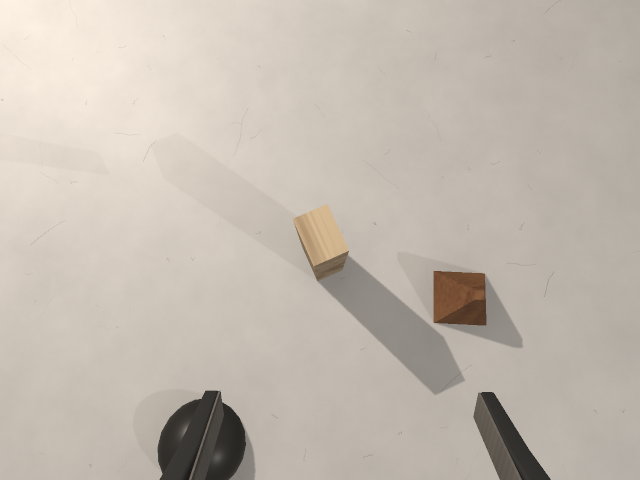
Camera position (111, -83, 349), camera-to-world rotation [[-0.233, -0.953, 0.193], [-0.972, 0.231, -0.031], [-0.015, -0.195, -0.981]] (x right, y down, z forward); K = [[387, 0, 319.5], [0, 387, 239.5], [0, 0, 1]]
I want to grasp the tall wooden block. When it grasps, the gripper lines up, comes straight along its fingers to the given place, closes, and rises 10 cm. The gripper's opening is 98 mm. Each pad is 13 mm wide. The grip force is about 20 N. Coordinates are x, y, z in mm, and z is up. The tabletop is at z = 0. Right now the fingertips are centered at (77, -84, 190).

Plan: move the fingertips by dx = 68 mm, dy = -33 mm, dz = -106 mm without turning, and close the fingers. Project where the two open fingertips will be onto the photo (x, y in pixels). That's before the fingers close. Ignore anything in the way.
(291, 256) and (432, 256)

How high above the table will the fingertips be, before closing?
83 mm

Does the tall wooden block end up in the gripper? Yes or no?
No

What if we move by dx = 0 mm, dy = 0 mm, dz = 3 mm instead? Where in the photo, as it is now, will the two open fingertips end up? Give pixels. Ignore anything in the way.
(220, 404) and (478, 406)

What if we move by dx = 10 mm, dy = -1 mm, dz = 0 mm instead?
(219, 376) and (469, 378)
